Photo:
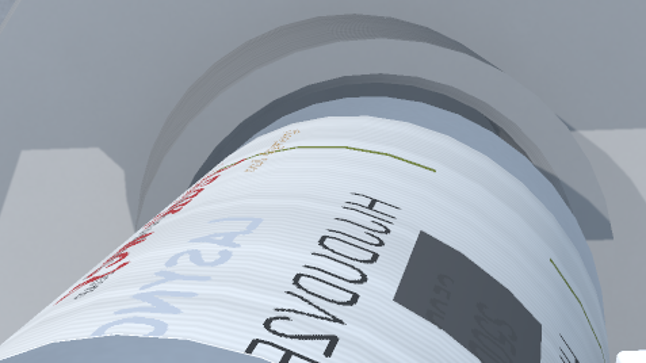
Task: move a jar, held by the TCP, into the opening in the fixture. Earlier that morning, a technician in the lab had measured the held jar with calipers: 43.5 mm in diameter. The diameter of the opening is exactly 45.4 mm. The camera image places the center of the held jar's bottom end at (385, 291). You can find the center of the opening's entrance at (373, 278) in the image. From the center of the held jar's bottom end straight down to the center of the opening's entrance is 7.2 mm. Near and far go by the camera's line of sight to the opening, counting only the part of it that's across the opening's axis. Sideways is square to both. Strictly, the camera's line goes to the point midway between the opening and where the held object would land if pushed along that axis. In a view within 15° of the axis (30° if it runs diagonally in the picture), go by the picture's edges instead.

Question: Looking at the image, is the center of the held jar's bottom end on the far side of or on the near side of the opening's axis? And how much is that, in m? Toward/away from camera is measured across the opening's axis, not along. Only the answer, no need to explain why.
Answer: Near side, 0.002 m

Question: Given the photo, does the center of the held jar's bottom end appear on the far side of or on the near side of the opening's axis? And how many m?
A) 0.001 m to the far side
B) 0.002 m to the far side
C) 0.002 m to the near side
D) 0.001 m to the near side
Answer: C

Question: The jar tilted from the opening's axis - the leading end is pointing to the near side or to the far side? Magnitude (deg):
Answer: Far side, 10°

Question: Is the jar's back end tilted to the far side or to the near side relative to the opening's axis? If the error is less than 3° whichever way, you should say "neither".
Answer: Near side

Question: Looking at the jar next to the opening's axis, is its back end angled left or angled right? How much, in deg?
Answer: Left, 18°
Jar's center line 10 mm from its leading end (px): (368, 331)
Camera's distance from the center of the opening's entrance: 12.0 cm
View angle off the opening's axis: 26°
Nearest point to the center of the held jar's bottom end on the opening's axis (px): (386, 306)
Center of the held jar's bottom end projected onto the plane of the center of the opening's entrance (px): (372, 264)
